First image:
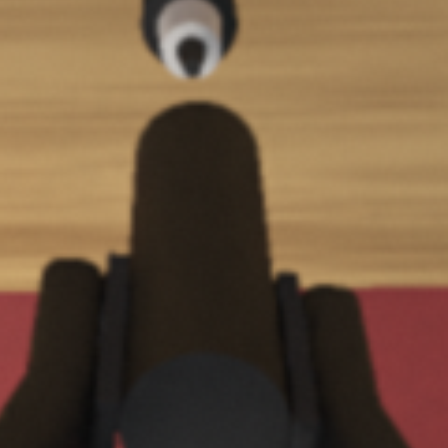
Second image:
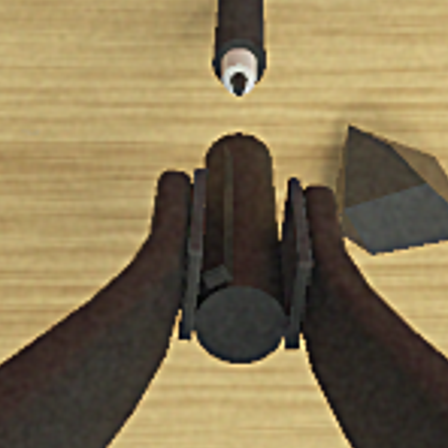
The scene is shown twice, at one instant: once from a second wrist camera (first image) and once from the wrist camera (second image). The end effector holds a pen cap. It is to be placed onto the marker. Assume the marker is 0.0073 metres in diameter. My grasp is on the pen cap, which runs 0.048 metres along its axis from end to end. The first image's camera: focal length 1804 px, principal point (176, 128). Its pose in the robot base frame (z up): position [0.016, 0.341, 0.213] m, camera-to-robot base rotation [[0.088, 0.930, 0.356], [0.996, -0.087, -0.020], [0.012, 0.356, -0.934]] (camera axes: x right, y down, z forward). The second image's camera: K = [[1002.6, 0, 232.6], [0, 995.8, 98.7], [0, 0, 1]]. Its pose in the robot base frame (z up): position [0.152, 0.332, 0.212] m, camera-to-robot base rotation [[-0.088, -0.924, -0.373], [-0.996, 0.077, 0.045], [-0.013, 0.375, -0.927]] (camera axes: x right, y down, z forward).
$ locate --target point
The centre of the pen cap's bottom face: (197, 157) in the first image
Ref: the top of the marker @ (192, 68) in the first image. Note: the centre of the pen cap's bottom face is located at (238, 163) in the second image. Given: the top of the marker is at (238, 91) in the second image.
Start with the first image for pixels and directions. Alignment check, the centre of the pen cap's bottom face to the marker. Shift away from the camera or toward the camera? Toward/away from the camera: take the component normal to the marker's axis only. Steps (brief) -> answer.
The first image: leading end at (197, 157), marker at (192, 68)
The second image: leading end at (238, 163), marker at (238, 91)
Let g be the gap along the axis, d the offset away from the first image's camera, and s the offset to the right in the first image
s ≈ -0.1 mm
In the first image it looks 8.2 mm out along the axis: 0.33 g + 0.95 d = 8.2
In the second image it looks 12.3 mm out along the axis: 0.37 g - 0.93 d + 0.07 s = 12.3
Solving: g = 29.3 mm, d = -1.6 mm
Answer: Away

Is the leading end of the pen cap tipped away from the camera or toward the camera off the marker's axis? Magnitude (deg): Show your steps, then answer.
Leading end at (197, 157)
30 mm back along its center line: (201, 306)
If it were straight, that would be at (206, 302)
The difference has a component of 3.3 px away from the camera
At about 11.71 px/mm, that's 3.3 / 11.71 = 0.3 mm
Its back end leans asin(0.3 / 30) = 1° that way, so its leading end points toward the camera
Answer: Toward, 1 degree
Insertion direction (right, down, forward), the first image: [-0.01, -0.36, 0.93]
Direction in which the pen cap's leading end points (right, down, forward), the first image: [0.00, -0.37, 0.93]
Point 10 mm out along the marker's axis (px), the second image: (238, 110)
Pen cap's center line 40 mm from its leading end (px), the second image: (239, 291)
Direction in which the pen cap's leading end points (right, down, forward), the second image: [0.00, -0.37, 0.93]
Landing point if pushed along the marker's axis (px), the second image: (239, 98)
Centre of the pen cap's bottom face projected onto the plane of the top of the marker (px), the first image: (190, 55)

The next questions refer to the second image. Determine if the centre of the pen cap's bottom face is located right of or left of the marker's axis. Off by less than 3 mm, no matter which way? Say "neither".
neither
